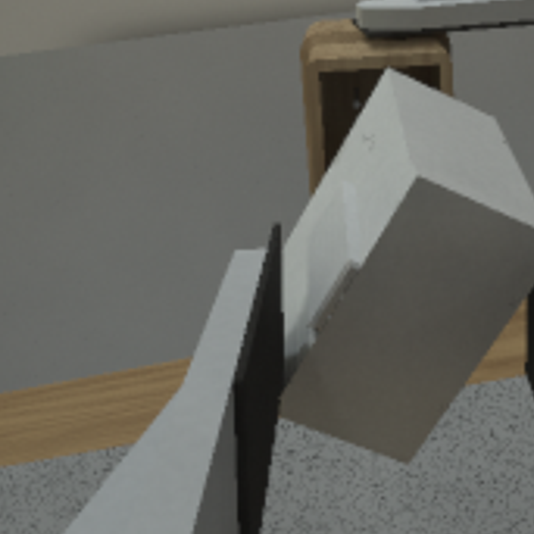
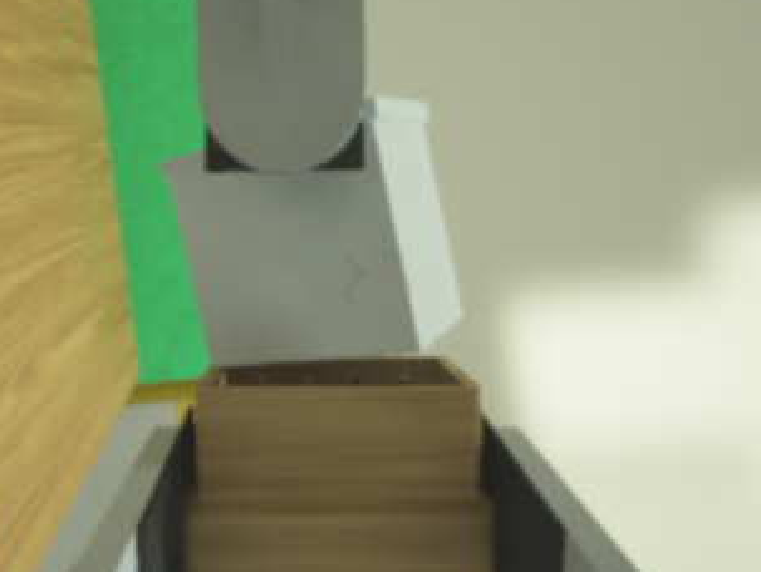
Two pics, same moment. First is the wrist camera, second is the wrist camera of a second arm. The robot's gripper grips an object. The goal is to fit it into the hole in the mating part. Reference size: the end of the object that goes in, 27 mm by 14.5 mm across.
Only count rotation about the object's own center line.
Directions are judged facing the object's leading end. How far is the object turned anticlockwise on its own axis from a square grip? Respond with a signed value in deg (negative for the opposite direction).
29

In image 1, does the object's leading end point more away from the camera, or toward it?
Away

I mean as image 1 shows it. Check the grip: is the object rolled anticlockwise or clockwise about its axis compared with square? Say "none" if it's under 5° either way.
Clockwise
